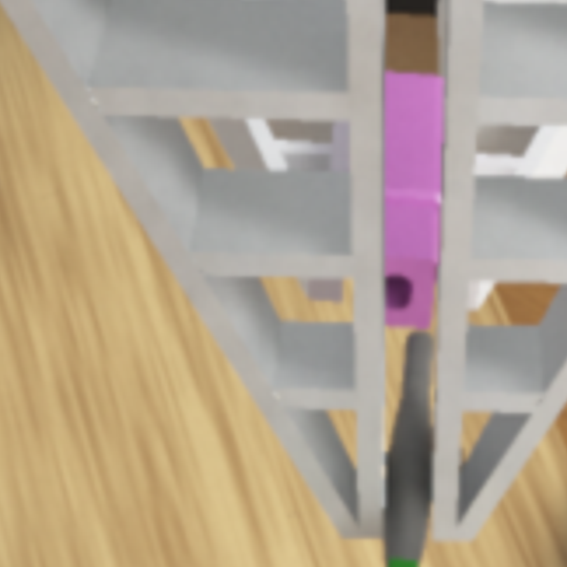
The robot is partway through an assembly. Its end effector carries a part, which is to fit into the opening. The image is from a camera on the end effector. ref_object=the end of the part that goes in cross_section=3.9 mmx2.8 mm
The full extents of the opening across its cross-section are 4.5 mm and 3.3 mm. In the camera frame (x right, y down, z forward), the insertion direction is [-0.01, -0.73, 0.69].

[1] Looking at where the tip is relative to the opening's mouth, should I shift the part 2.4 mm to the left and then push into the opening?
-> No. Tilt the part's back end 2.5° to the right, pivoting on its tip. Then make that move, and guide it straight in.
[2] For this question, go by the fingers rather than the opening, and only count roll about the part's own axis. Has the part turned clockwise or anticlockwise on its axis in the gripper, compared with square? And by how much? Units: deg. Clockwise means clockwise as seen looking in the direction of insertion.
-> 4.0° clockwise
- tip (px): (419, 345)
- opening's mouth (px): (395, 292)
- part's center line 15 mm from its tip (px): (411, 451)
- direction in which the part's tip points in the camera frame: [0.03, -0.72, 0.69]
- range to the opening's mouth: 16.4 cm
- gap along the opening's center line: 7.9 mm
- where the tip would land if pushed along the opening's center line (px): (419, 294)
